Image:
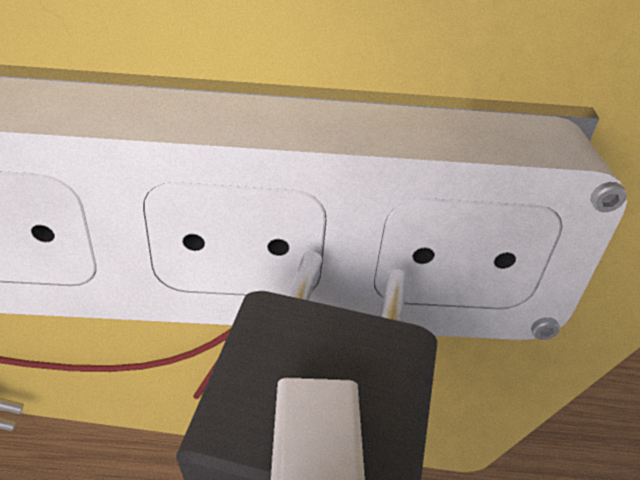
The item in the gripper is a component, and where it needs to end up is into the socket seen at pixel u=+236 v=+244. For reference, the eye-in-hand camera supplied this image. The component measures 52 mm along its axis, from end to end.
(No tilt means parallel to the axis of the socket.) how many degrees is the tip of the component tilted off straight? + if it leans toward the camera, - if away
+8°

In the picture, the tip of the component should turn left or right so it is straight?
left

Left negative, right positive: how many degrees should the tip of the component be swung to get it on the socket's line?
-13°

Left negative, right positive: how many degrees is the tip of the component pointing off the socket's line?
13°

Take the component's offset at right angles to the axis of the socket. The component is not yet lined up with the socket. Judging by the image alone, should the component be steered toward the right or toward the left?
Toward the left
